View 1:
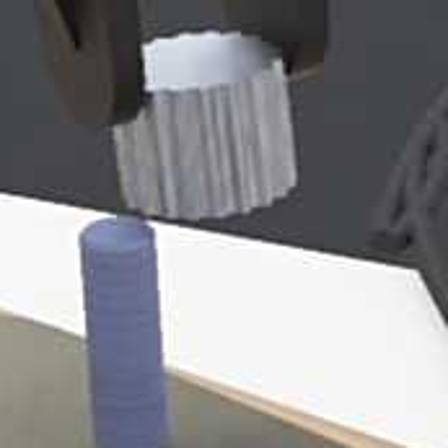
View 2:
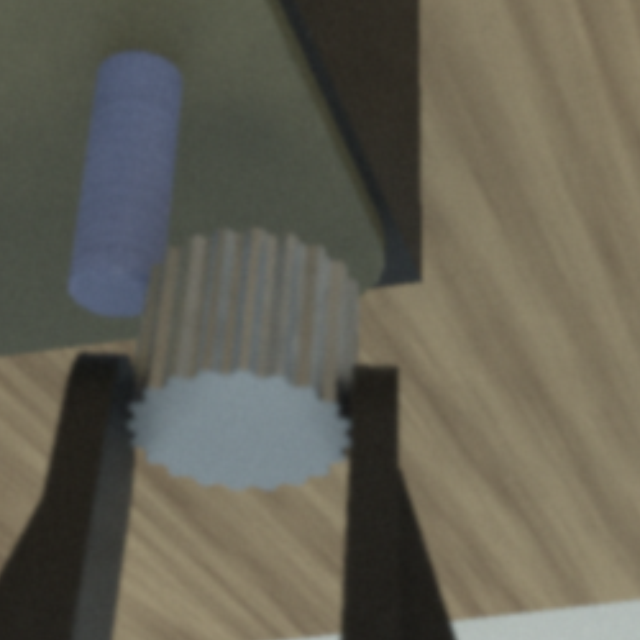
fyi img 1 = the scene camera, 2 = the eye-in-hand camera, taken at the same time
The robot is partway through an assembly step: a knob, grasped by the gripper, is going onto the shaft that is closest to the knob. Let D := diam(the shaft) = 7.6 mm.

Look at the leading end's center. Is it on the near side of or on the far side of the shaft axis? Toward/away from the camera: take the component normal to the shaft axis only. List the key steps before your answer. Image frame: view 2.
View 2: leading end at (253, 295), shaft at (114, 295)
View 1: leading end at (209, 187), shaft at (116, 230)
Let g be the gap along the axis, d the offset away from view 2's camera, and s the offset to the right in view 2
s ≈ 11.1 mm
In view 2 it looks -1.3 mm out along the axis: 0.86 g + 0.52 d - 0.03 s = -1.3
In view 1 it looks 3.7 mm out along the axis: 0.91 g - 0.39 d + 0.14 s = 3.7
Solving: g = 0.9 mm, d = -3.4 mm
Answer: near side
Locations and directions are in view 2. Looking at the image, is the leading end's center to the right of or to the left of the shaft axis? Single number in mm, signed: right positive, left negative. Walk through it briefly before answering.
Leading end at (253, 295), shaft at (114, 295)
Gap along the axis ≈ 0.9 mm
Pushed straight on, it lands at (253, 285)
Its miss has a component of 137.6 px right
Scale that way ≈ 12.35 px/mm
Offset = 137.6 / 12.35 = 11.1 mm
Answer: 11.1
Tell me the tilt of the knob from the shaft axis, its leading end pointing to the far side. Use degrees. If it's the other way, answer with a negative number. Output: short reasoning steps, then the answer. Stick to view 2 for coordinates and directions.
If it were straight, the knob would be seen about 58° from end-on
It's seen about 54° from end-on
Its tail end leans 58 - 54 = 4° to the near side, so its leading end points to the far side
Answer: 4
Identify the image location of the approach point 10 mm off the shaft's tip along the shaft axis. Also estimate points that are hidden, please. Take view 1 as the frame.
(109, 134)
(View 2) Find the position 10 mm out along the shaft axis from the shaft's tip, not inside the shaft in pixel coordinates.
(102, 404)
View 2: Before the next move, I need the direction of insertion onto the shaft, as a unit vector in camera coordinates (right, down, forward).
[0.01, -0.83, 0.56]
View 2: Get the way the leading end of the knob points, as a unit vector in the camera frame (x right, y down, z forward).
[0.03, -0.78, 0.63]
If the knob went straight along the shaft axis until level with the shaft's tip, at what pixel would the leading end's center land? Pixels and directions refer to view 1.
(210, 195)
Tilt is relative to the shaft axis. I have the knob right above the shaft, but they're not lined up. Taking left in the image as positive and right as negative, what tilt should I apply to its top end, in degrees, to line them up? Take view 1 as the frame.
-3°
